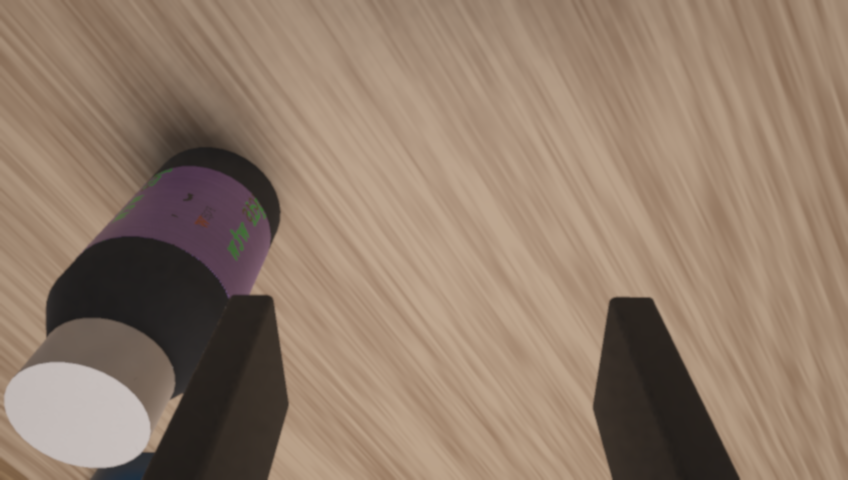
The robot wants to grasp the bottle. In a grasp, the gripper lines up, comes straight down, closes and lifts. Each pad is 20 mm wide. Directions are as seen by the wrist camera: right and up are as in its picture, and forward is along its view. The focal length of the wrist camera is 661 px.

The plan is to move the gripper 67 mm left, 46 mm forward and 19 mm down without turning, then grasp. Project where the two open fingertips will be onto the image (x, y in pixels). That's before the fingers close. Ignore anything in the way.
[12, 402] and [220, 405]

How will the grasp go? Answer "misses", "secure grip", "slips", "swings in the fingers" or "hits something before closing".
secure grip
